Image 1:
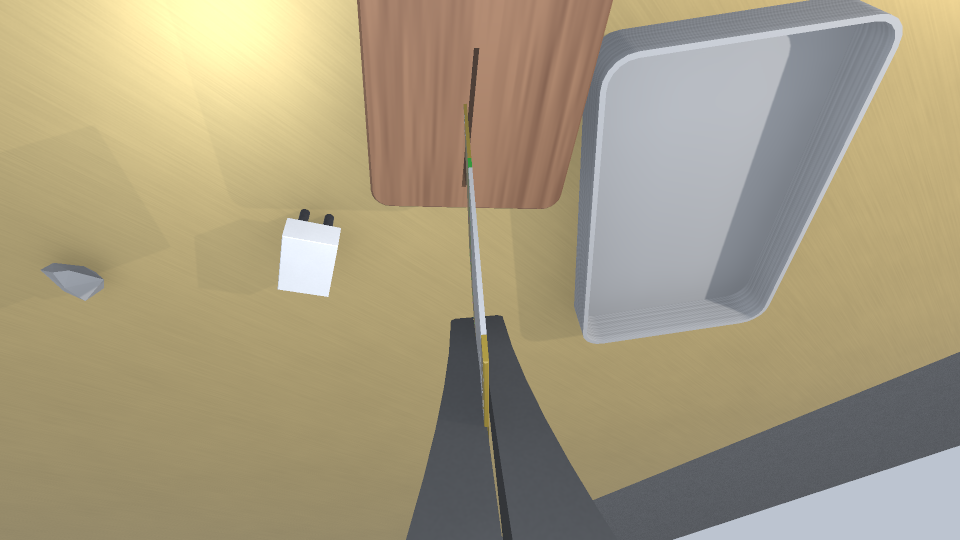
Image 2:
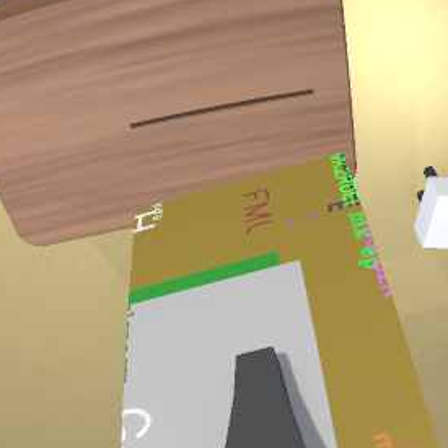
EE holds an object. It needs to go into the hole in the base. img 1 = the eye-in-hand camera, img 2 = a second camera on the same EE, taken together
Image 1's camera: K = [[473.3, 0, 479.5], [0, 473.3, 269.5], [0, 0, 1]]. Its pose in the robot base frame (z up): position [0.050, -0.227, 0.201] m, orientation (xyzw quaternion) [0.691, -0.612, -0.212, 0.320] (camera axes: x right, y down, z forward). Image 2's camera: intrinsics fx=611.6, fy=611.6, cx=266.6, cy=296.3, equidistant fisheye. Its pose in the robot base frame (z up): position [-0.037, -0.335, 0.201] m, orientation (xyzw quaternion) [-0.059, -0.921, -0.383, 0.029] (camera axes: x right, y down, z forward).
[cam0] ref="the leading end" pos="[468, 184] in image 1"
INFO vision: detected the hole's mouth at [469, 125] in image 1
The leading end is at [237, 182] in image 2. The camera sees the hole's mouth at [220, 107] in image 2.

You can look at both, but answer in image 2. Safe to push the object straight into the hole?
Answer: Not yet. Swing the object's back end 2° to the near side, pivoting on its leading end. Turn it 7° clockwise, as seen from its back end. Shift the object 2.4 mm left and 3.0 mm to the near side. Then guide it straight in.
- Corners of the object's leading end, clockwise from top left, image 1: [463, 108], [466, 108], [471, 244], [469, 244]
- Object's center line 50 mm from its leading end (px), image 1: [476, 301]
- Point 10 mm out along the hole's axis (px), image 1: [471, 138]
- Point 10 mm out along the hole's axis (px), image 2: [222, 124]
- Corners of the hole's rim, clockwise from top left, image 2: [131, 123], [311, 89], [312, 94], [132, 128]
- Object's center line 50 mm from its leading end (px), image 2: [255, 339]
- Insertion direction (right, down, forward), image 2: [-0.10, -0.70, 0.70]
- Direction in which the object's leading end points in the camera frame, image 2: [-0.10, -0.73, 0.68]
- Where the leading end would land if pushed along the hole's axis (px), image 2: [230, 116]
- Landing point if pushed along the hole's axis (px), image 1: [460, 129]
